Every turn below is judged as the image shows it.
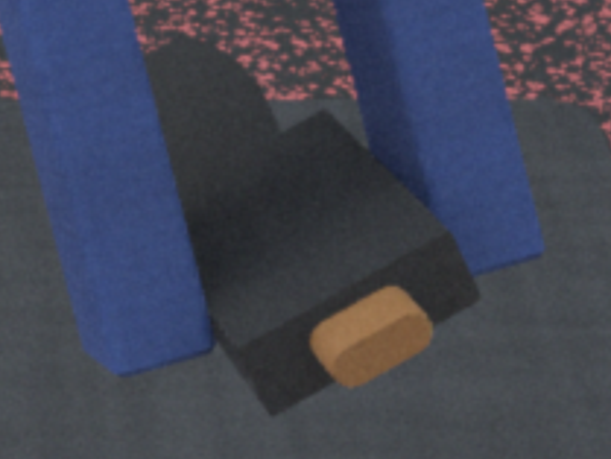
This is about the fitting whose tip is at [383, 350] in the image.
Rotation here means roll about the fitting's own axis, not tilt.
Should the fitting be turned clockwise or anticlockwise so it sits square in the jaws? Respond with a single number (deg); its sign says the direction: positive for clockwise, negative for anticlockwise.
14
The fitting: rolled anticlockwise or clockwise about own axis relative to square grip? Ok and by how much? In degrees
Anticlockwise, 14°
